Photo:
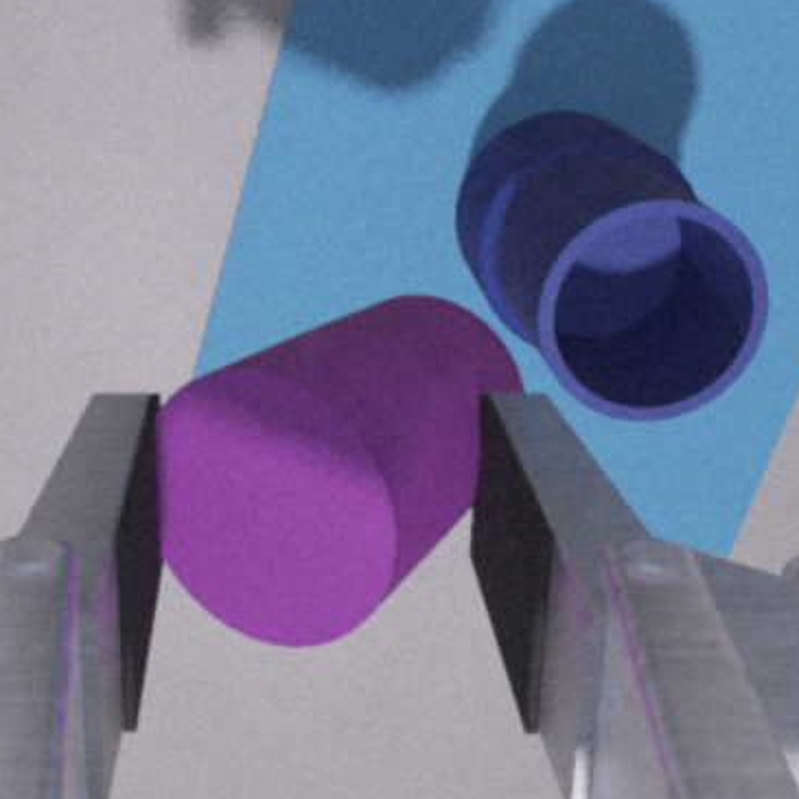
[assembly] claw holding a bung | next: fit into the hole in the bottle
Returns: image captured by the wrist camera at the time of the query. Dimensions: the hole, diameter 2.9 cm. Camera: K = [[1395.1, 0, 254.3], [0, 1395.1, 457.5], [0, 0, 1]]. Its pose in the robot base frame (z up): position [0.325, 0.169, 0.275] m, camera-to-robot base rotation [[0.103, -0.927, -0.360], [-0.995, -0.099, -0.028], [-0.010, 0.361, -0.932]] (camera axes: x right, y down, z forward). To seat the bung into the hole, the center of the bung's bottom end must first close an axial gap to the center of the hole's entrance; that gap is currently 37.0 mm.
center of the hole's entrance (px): [653, 314]
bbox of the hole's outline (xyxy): [553, 216, 753, 407]
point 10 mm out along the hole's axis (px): [671, 333]
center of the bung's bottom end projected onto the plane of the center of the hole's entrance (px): [399, 316]
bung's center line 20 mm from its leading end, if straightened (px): [445, 457]

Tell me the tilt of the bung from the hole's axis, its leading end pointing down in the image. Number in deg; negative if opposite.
-2

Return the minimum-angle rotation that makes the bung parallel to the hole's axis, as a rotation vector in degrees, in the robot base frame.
[31, 5, 0]

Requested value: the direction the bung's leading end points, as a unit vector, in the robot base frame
[0.08, -0.51, -0.86]

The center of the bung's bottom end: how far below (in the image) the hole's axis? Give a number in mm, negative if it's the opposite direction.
0.5

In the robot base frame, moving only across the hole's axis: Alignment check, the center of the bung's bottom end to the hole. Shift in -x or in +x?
+x

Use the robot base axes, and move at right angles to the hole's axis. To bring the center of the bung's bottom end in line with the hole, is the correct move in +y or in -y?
-y

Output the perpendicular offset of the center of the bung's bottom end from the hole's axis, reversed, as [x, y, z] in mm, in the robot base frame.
[4.2, -36.7, 0.0]
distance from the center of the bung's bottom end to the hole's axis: 37.0 mm
